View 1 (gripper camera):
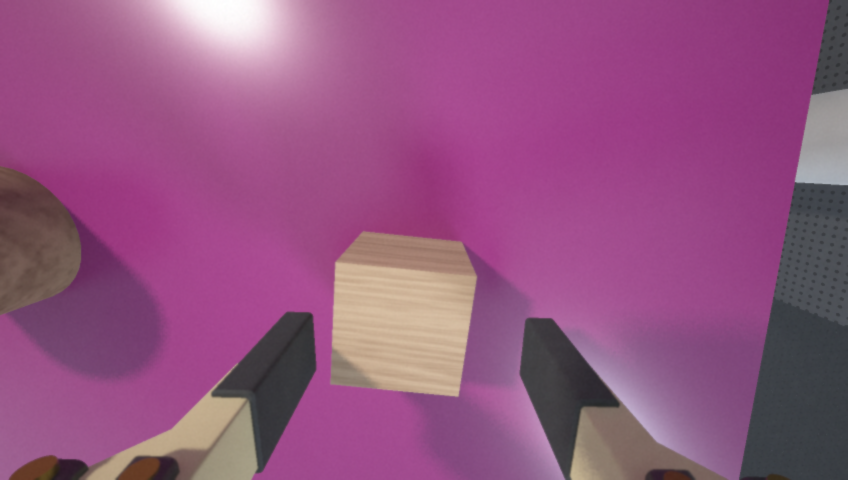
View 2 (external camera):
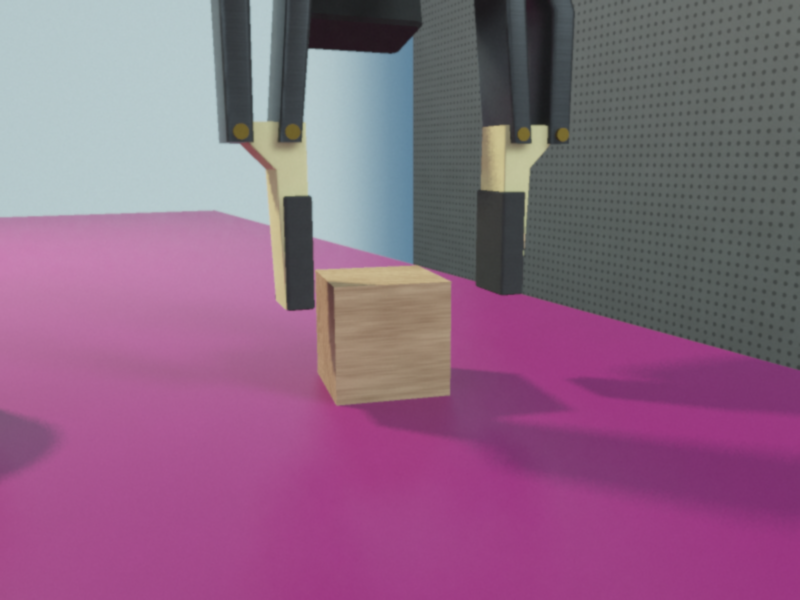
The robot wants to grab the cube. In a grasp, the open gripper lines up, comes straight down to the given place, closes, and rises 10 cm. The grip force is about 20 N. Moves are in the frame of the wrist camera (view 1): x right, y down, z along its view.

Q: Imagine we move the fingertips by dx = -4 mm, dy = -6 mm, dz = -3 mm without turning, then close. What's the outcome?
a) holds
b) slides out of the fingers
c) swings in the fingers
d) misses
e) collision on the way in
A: a

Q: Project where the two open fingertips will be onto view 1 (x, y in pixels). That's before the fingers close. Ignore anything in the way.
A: (299, 325) and (511, 331)
